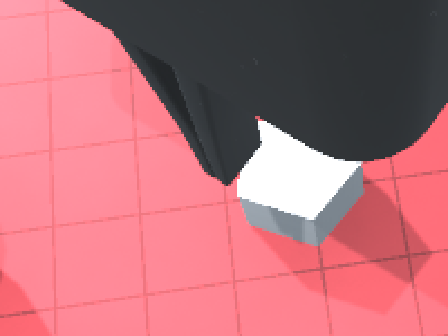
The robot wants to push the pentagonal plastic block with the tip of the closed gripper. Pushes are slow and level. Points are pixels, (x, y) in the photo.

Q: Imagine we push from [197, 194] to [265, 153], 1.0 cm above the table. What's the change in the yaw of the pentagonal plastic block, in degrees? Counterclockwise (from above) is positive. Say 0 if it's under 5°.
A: -30
